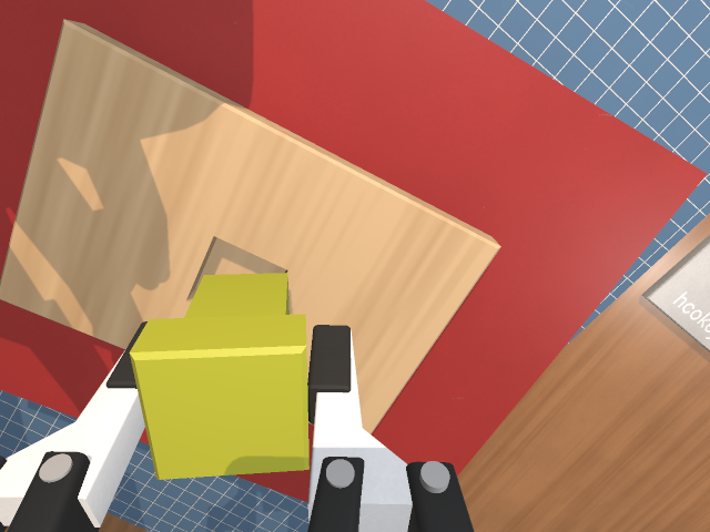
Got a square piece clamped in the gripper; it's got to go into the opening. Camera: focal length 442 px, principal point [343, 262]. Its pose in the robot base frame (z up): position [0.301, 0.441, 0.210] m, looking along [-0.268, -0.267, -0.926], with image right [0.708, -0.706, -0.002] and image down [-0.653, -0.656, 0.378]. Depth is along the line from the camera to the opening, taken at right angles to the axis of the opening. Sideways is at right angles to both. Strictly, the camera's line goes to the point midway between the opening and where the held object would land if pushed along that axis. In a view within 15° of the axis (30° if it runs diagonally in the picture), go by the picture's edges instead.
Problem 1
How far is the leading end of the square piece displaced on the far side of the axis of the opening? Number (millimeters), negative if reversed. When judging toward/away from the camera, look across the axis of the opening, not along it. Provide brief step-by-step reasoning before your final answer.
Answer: Tip at [249, 310], opening at [236, 285]
Gap along the axis ≈ 8.0 mm
Pushed straight in, it lands at [254, 296]
Its miss has a component of 2.9 px to the far side
Scale that way ≈ 3.06 px/mm
Offset = 2.9 / 3.06 = 0.9 mm
Answer: 0.9
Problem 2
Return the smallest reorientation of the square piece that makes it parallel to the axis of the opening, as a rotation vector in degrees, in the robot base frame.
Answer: [-5, -3, 0]
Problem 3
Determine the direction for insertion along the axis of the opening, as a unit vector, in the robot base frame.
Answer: [0.00, 0.00, -1.00]
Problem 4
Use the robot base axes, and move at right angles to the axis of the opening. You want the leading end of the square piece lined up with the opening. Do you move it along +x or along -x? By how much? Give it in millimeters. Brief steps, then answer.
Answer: Move right ≈ -6.0 mm, along [0.31, -0.95, 0.00]
Move to the far side ≈ -0.9 mm, along [-0.95, -0.31, 0.00]
x: -6.0 × 0.31 + -0.9 × -0.95 = -1.0 mm
Answer: 1.0 mm -x
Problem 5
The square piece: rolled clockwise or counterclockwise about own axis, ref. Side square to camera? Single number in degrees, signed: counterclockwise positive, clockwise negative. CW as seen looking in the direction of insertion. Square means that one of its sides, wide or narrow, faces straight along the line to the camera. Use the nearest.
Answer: 14
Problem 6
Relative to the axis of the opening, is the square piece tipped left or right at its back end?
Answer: Right
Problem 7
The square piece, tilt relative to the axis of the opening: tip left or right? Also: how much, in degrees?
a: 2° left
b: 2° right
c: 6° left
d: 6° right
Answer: c
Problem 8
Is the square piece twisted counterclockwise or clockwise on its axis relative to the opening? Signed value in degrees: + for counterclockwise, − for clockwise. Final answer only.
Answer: 26
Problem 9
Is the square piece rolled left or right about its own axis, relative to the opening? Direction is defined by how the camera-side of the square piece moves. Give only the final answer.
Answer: Left
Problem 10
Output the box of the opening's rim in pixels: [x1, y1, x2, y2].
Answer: [186, 235, 288, 331]
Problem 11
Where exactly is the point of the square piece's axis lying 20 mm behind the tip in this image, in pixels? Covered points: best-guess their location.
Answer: [240, 352]
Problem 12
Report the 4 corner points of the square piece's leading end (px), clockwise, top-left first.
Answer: [203, 274], [287, 272], [290, 342], [212, 345]
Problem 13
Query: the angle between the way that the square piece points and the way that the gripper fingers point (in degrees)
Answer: 11
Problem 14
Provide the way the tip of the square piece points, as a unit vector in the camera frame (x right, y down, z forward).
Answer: [-0.09, -0.40, 0.91]
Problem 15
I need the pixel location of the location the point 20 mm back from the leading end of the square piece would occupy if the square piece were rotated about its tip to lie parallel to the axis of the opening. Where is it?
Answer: [231, 350]
